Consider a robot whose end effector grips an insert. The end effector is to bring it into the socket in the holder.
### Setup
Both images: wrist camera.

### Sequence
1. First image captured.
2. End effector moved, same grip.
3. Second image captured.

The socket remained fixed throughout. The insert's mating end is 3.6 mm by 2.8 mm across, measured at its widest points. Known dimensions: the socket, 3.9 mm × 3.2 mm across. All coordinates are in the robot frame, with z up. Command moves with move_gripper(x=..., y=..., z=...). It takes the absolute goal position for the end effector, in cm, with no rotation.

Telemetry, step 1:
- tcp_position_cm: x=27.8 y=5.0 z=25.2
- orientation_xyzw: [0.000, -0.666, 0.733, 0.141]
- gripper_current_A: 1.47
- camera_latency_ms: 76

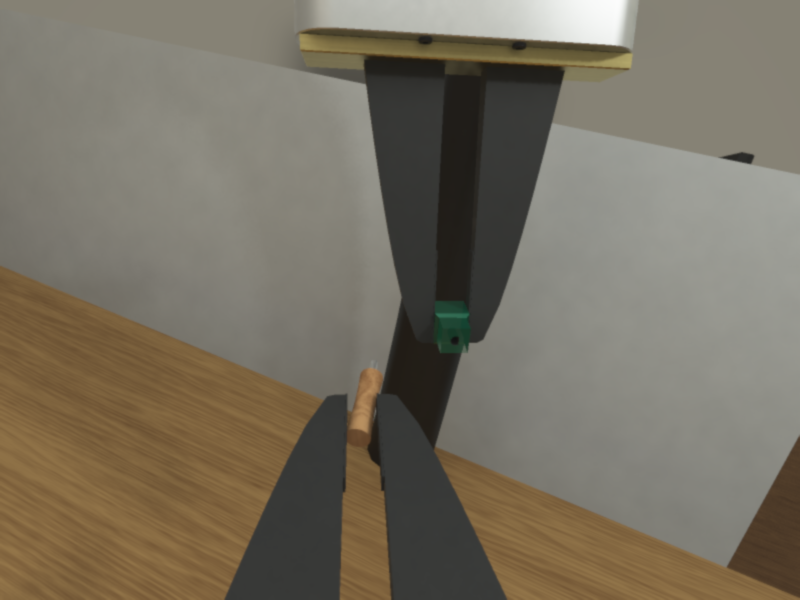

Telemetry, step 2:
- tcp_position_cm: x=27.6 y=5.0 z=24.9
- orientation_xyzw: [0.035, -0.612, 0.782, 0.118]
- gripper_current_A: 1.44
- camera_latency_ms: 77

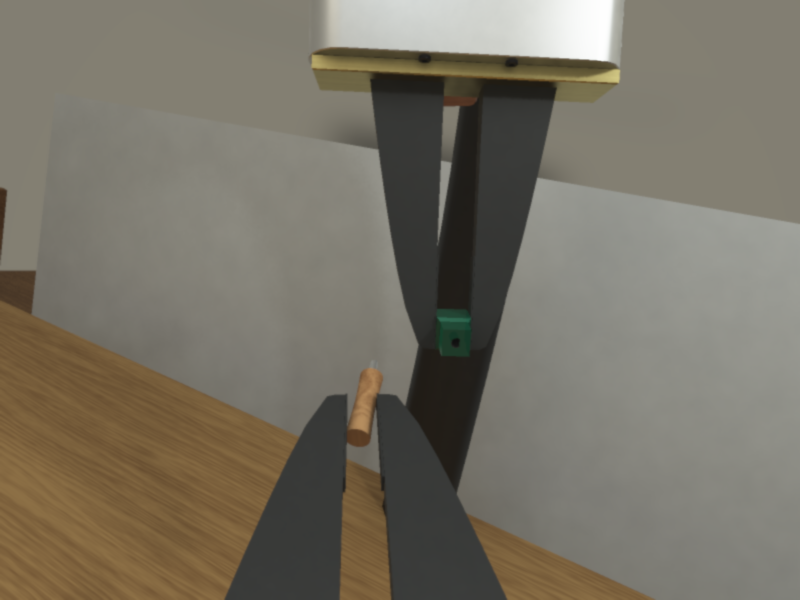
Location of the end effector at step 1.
x=27.8 y=5.0 z=25.2
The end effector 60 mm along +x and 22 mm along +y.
move_gripper(x=33.6, y=7.2, z=24.9)
